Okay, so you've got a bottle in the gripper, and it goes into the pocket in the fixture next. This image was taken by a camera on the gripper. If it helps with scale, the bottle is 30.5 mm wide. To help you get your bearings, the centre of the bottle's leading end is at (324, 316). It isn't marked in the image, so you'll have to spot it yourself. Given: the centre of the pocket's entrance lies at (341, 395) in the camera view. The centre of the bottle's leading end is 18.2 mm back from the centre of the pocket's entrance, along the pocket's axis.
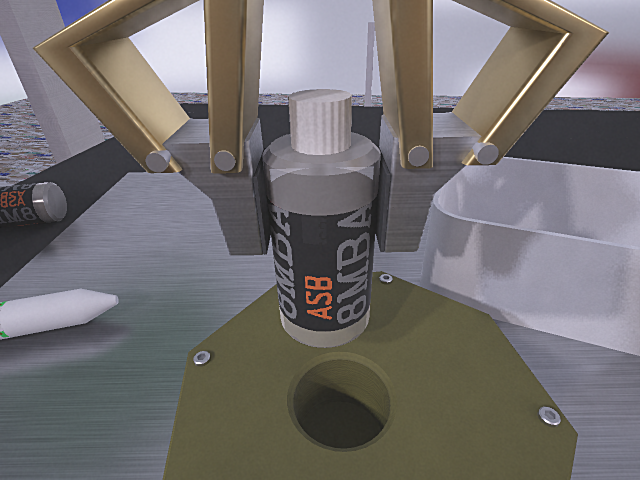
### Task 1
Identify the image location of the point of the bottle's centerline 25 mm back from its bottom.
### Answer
(323, 258)

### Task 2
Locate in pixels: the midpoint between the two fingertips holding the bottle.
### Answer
(323, 233)

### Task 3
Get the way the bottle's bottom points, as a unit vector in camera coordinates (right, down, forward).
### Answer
[0.02, 0.84, 0.55]

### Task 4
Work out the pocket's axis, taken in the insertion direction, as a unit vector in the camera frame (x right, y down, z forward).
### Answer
[0.02, 0.84, 0.55]

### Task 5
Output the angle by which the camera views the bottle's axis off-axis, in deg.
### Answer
45

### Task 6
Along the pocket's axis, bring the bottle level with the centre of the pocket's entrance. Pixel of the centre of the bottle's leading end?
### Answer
(325, 351)

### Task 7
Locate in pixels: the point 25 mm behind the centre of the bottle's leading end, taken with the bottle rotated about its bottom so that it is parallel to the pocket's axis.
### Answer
(323, 258)

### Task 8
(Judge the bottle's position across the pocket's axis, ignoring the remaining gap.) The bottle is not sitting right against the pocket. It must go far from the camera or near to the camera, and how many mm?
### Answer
Near to the camera, by 18 mm.
